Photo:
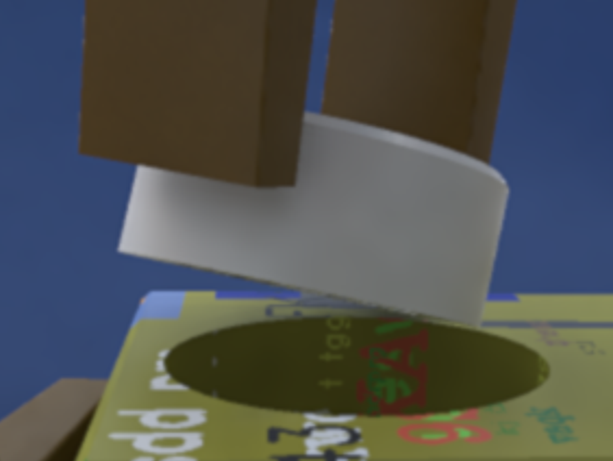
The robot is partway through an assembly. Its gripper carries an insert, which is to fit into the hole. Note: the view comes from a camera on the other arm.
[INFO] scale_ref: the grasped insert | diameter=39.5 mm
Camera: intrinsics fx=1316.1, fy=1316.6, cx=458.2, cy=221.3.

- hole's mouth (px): (358, 359)
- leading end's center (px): (301, 290)
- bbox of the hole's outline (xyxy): [163, 317, 549, 416]
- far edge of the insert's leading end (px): (298, 291)
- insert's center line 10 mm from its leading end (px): (321, 200)
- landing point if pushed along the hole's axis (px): (300, 341)
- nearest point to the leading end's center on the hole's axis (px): (360, 305)
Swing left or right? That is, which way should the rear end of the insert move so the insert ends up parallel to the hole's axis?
left
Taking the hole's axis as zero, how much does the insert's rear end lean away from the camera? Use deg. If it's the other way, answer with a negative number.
13
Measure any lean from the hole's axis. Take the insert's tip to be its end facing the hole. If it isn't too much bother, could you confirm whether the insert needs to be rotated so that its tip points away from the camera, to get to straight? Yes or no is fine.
Yes
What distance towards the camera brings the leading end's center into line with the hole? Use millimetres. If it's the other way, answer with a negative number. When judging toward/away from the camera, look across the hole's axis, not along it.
7.4
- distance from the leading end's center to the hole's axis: 9.6 mm
